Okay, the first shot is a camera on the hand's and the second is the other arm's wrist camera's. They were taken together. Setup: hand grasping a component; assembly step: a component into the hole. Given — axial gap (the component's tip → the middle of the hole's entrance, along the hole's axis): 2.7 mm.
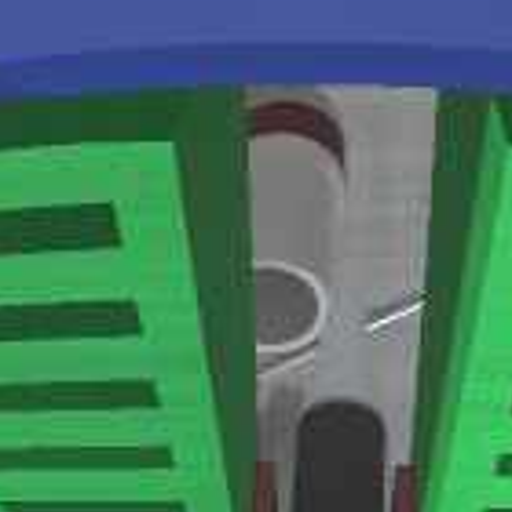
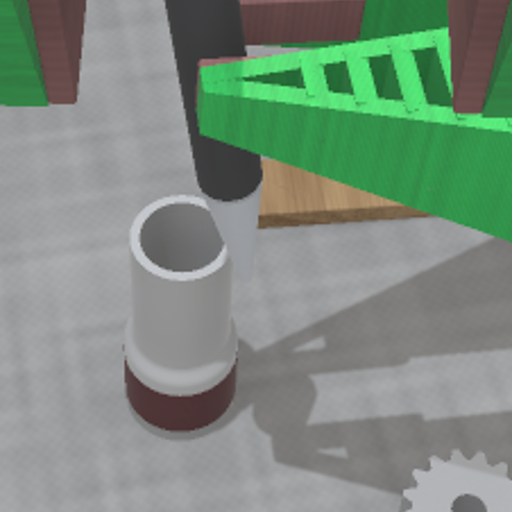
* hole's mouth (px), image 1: [267, 307]
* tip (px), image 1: [348, 266]
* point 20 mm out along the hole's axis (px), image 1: [258, 391]
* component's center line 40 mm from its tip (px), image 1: [338, 484]
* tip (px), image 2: [246, 277]
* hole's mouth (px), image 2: [182, 236]
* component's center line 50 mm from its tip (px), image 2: [218, 103]
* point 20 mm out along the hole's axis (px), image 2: [182, 172]
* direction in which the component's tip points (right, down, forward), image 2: [0.09, 0.70, 0.71]
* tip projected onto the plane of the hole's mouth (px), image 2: [245, 286]
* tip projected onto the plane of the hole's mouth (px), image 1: [348, 256]
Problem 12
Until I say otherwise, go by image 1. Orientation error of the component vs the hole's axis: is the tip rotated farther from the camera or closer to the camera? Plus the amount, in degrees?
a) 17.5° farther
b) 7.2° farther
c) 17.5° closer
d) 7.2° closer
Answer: d
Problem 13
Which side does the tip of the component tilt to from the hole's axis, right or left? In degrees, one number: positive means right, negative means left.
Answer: 0.5
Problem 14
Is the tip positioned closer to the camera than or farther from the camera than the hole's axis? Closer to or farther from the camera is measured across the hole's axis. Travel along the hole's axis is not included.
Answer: closer
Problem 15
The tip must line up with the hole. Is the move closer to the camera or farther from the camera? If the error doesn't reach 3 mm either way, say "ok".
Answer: farther
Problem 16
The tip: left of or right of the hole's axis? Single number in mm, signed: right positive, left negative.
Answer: 12.0
